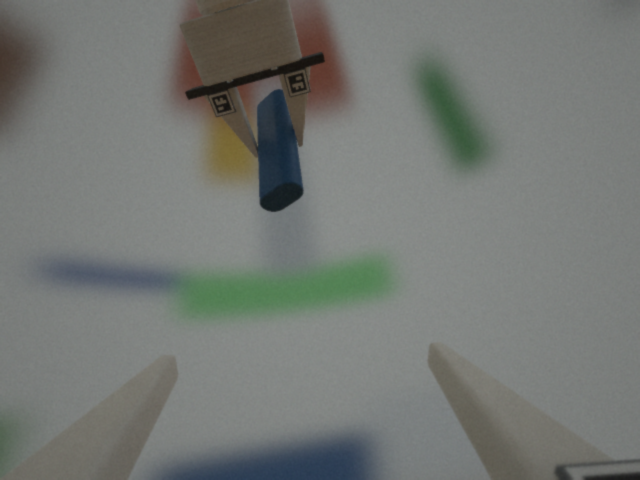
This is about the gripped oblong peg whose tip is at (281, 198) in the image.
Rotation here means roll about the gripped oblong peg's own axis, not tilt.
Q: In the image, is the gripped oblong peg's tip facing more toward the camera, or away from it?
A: Toward

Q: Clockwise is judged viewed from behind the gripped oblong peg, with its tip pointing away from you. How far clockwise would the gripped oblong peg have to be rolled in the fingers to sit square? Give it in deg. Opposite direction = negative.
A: -26

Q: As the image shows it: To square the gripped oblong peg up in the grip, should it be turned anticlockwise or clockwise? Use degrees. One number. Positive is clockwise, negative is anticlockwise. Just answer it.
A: 26

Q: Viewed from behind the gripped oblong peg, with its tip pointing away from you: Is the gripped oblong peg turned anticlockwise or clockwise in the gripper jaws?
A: Clockwise
